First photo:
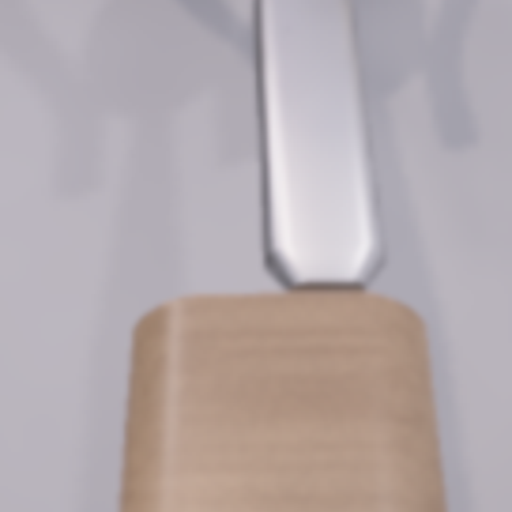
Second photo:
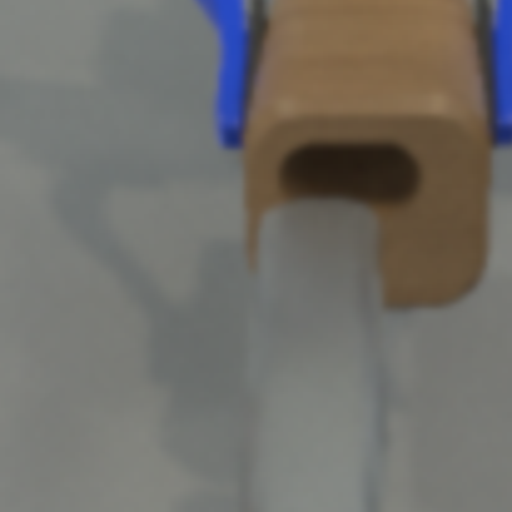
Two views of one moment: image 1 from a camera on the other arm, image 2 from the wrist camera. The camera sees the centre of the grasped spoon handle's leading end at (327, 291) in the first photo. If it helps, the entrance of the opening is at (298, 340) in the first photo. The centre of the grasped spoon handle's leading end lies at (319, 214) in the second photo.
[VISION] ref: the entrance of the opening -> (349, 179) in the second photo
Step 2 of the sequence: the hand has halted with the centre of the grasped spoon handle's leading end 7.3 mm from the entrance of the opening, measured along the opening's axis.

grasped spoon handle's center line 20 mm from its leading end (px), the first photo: (316, 158)
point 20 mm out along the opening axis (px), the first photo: (294, 197)
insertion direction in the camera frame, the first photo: [0.01, 0.78, -0.62]
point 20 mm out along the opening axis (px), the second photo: (345, 254)
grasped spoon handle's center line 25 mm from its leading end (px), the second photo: (316, 318)
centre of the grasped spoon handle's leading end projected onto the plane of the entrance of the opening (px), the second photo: (322, 188)
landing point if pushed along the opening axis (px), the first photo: (330, 345)
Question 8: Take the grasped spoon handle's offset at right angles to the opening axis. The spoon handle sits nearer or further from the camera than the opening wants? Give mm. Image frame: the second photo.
Further, 1.4 mm.
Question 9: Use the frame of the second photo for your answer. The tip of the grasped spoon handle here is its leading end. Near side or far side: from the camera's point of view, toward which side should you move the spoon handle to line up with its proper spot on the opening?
Near side
